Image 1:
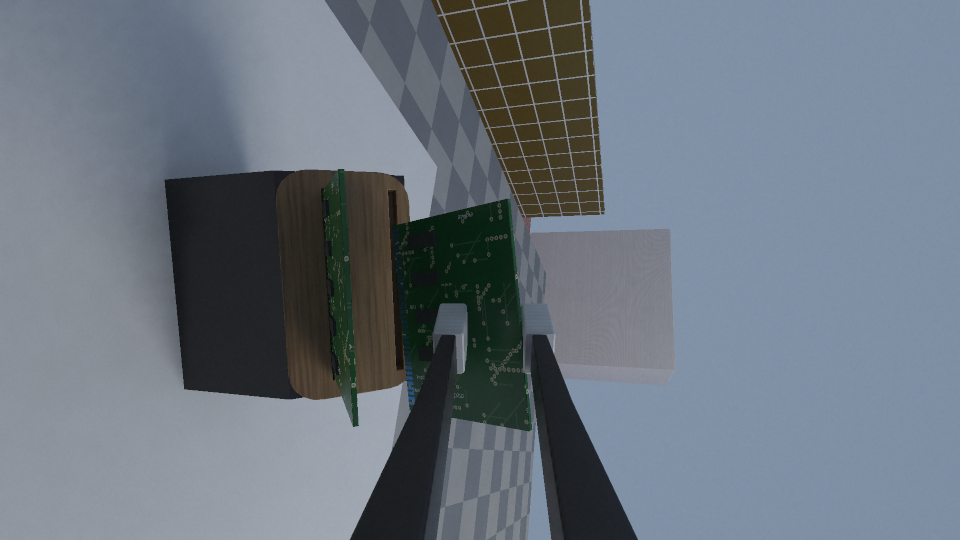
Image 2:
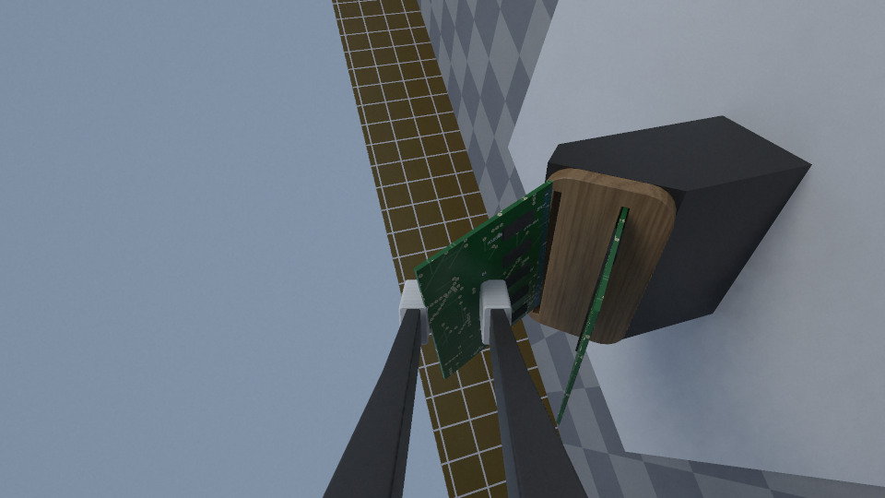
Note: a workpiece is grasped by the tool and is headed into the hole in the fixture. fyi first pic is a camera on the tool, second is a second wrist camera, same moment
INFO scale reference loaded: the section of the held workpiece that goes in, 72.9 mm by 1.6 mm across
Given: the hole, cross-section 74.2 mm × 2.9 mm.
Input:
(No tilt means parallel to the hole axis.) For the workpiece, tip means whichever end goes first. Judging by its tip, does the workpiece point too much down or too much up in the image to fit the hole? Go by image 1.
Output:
down
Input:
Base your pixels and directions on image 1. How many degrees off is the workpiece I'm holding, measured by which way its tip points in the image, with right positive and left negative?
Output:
-25.7°
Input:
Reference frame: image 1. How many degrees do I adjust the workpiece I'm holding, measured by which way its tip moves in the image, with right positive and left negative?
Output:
25.7°
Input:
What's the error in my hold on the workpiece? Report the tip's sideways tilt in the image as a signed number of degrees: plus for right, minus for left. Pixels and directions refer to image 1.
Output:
-25.7°
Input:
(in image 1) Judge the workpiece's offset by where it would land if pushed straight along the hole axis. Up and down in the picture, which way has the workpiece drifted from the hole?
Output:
Down
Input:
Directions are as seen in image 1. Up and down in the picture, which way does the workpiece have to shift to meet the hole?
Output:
Up
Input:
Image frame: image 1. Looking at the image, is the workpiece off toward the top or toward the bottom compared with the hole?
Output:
It's off toward the bottom of the image.
